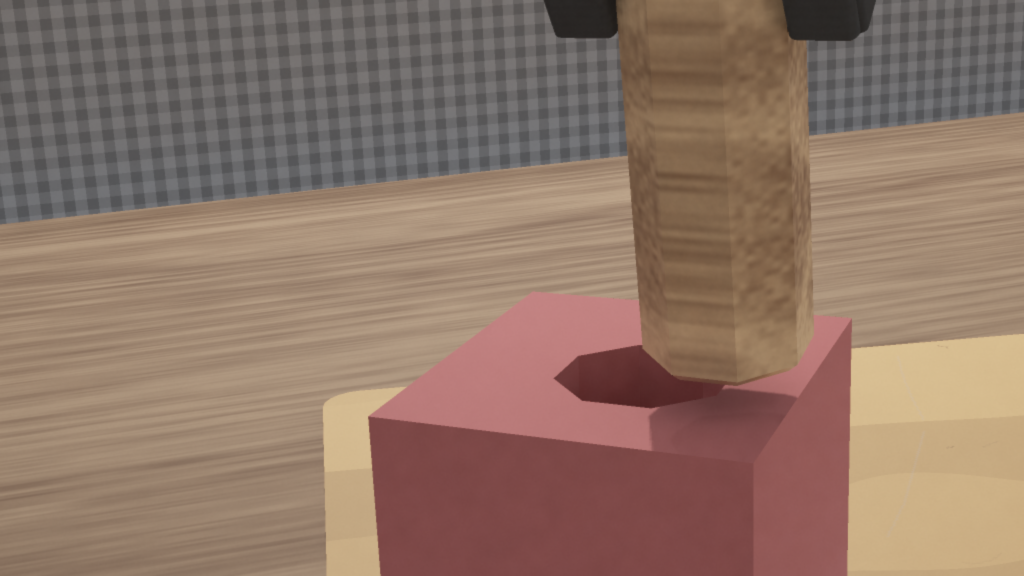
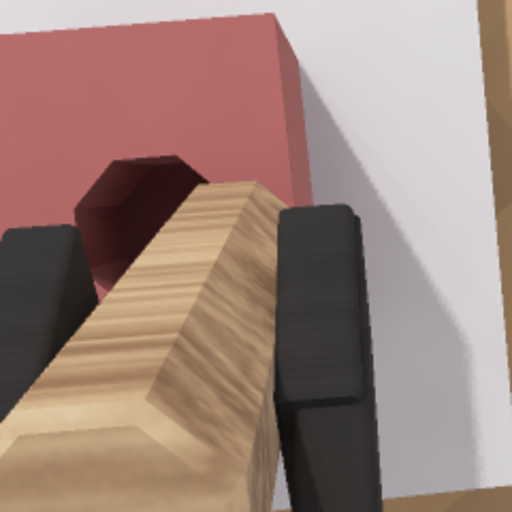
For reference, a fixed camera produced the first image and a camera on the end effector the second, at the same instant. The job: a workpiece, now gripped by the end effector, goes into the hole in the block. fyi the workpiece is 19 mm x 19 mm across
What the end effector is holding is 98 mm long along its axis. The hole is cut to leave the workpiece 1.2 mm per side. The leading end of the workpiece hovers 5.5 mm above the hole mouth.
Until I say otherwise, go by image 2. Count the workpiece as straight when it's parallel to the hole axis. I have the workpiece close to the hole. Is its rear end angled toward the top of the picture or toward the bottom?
Bottom

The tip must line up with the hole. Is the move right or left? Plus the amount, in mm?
12 mm left

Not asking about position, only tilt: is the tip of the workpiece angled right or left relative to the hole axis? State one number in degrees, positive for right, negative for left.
-1

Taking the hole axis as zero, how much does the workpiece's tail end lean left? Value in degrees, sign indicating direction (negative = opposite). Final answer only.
-1

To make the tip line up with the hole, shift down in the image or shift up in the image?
up
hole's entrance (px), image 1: (644, 374)
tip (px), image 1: (728, 350)
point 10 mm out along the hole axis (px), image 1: (642, 299)
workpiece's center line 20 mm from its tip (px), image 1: (720, 196)
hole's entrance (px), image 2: (153, 232)
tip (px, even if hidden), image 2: (235, 249)
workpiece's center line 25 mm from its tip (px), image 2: (217, 290)
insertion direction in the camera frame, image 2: [-0.08, -0.11, 0.99]
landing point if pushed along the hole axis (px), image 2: (240, 247)
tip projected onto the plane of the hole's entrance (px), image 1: (728, 393)

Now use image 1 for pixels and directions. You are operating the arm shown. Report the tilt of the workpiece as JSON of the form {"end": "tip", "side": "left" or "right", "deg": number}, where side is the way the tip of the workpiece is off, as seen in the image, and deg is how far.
{"end": "tip", "side": "right", "deg": 3}

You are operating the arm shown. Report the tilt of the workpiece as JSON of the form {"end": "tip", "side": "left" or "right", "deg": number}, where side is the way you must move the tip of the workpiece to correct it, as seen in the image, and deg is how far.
{"end": "tip", "side": "left", "deg": 3}
